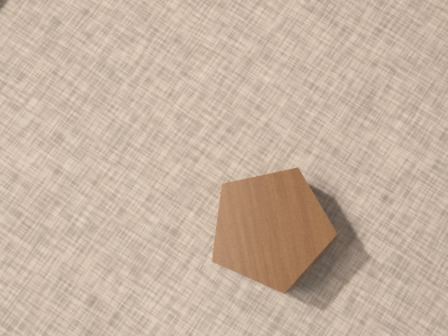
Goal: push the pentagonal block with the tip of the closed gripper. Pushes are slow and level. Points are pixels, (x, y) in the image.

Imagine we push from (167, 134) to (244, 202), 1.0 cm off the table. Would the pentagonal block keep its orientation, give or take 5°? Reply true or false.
true
